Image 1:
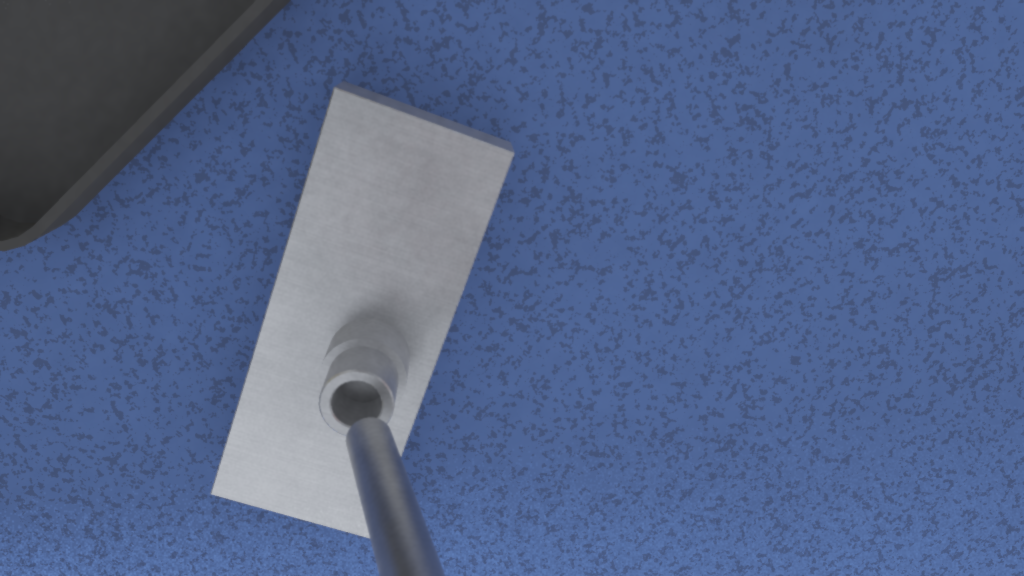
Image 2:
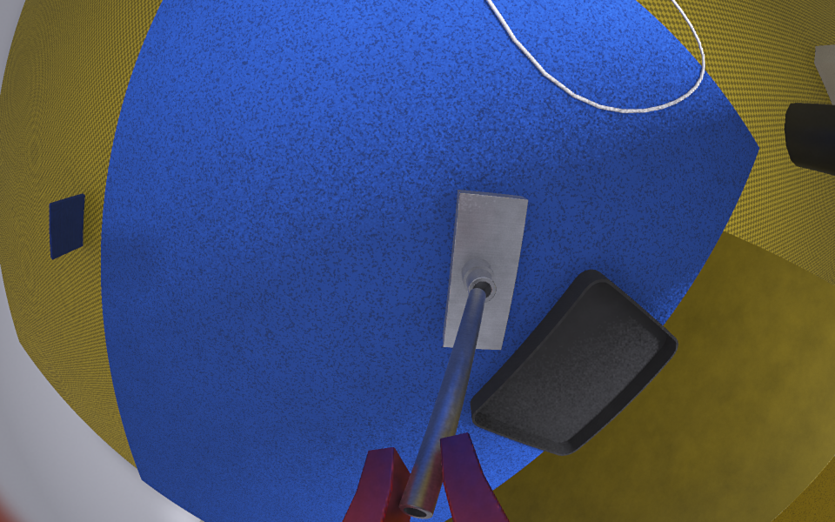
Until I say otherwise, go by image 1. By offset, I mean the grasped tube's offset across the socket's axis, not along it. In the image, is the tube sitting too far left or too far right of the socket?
Right
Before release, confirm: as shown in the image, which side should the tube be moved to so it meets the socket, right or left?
Left
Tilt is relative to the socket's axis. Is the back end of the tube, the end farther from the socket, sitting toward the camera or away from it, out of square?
Toward the camera
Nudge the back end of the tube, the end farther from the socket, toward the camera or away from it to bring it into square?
Away from it
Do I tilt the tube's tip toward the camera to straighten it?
Yes.
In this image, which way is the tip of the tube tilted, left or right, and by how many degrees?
Left, 13.1 degrees
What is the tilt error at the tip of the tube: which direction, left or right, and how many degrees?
Left, 13.1°
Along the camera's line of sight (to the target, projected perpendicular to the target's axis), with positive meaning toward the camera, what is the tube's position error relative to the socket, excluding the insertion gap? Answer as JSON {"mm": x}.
{"mm": -1.8}
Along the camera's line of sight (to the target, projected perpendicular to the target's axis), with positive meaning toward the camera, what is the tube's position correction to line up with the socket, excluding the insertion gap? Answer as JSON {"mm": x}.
{"mm": 1.8}
